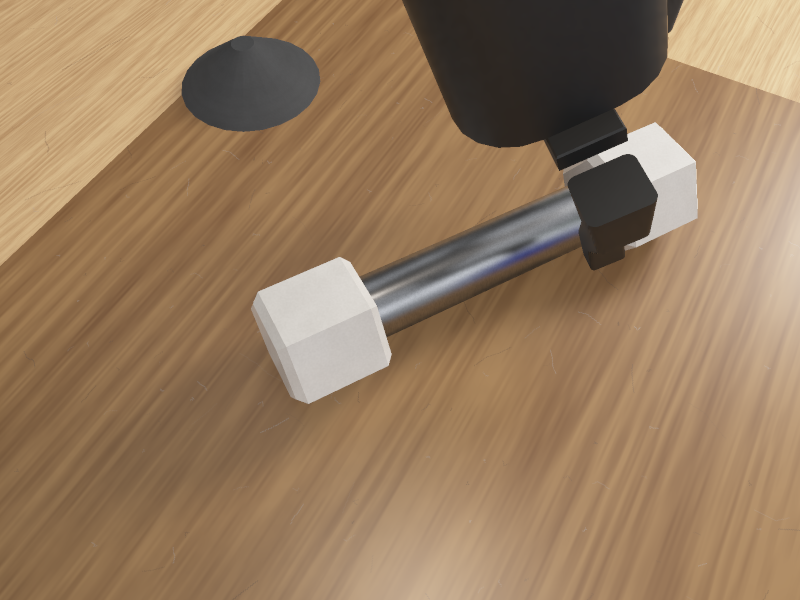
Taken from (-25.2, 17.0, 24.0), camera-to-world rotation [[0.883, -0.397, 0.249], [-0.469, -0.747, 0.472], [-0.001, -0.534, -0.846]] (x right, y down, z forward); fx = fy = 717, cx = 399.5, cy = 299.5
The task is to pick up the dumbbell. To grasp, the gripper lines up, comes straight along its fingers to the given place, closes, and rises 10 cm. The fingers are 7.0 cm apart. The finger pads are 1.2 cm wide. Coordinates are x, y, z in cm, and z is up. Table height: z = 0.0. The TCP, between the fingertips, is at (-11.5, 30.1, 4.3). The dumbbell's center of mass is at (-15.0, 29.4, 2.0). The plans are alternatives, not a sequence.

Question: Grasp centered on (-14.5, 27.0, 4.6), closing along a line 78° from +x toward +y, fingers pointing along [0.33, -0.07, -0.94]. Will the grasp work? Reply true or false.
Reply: false

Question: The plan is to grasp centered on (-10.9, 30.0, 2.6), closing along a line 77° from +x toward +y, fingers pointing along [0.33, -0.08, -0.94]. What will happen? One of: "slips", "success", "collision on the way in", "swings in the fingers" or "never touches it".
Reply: slips

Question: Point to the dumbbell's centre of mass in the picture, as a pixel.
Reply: (484, 256)
